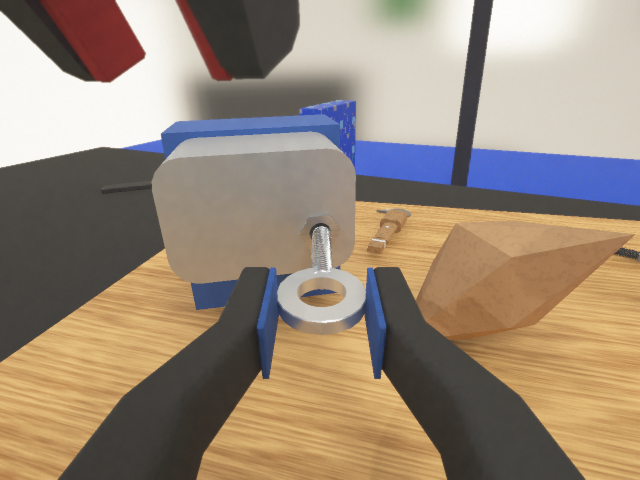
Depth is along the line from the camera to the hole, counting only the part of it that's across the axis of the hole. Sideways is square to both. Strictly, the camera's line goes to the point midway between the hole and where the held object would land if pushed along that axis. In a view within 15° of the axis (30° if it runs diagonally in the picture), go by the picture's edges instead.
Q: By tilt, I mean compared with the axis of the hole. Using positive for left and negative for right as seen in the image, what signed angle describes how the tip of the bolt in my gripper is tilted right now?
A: -11°
